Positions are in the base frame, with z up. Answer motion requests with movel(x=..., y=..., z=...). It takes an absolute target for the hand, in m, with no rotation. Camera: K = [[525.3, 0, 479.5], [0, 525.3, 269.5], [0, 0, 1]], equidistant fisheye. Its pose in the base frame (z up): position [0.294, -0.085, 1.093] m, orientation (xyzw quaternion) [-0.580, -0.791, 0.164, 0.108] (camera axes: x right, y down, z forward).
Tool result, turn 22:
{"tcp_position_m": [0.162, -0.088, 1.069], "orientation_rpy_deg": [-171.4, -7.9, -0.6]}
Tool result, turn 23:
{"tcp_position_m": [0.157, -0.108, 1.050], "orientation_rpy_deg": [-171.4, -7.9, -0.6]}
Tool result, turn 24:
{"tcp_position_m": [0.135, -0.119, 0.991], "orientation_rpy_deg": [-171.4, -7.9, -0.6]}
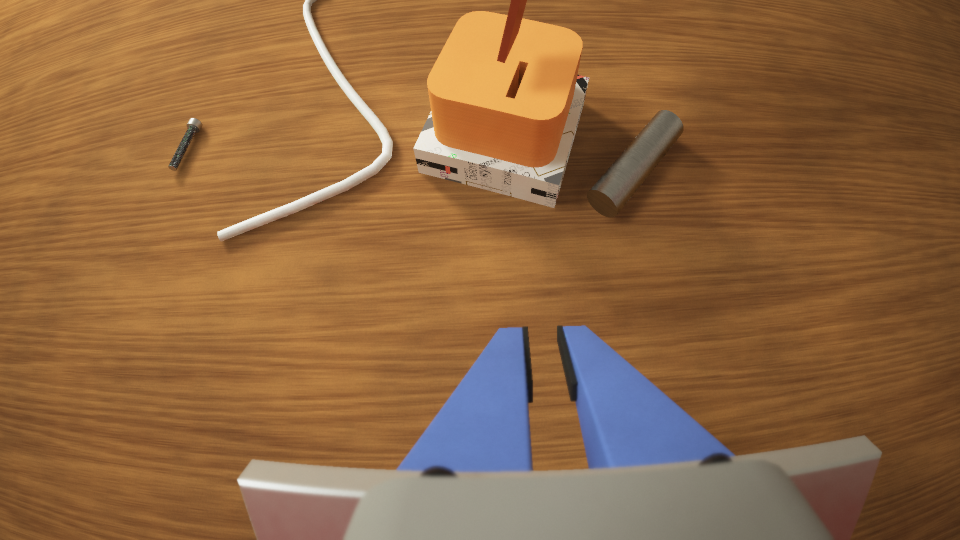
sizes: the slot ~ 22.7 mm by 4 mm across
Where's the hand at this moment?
[0.135, -0.119, 0.991]

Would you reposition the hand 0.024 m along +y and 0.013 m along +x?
movel(x=0.148, y=-0.095, z=0.991)

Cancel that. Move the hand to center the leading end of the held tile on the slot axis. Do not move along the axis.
movel(x=0.136, y=-0.114, z=0.991)
